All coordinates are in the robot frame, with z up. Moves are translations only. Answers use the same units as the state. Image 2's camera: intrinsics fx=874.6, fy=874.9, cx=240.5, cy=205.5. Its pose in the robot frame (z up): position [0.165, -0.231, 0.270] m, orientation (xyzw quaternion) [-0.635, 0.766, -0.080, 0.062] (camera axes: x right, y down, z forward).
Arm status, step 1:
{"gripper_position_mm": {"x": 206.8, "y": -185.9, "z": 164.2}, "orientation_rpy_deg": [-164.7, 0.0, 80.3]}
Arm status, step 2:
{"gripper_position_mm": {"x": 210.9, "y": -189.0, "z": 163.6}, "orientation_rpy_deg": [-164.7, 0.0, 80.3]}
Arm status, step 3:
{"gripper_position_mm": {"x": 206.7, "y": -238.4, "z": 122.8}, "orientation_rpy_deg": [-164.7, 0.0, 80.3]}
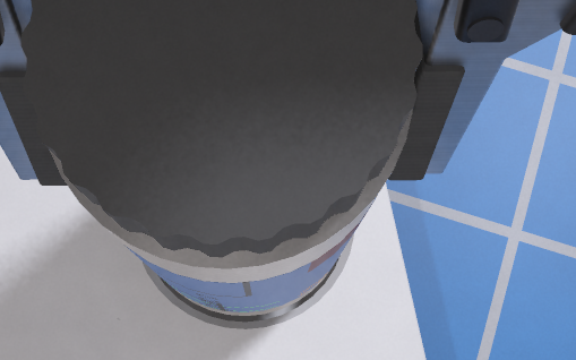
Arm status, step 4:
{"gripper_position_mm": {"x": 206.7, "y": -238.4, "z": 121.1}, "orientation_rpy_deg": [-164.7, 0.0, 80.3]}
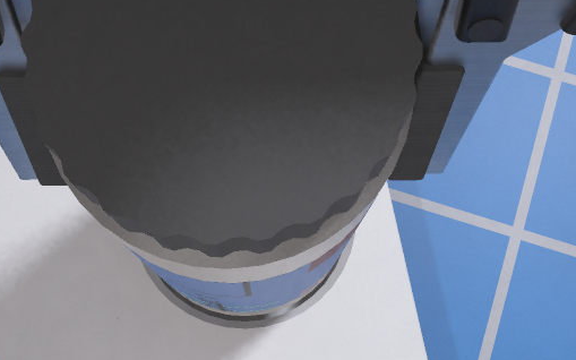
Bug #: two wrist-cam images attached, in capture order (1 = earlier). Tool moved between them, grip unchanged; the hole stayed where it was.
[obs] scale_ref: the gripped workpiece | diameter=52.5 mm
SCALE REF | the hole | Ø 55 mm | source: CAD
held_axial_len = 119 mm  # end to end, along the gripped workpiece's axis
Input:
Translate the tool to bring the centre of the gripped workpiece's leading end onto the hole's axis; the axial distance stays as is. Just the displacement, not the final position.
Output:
{"x": 0.5, "y": -0.1, "z": 0.0}

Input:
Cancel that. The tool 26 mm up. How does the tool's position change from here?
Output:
{"x": 0.0, "y": 0.0, "z": 26.0}
